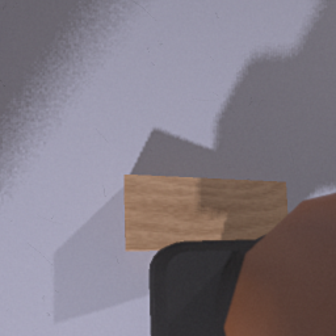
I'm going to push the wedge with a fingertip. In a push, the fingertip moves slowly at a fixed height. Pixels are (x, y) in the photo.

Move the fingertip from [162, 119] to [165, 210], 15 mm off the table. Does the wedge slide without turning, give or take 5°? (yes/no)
no
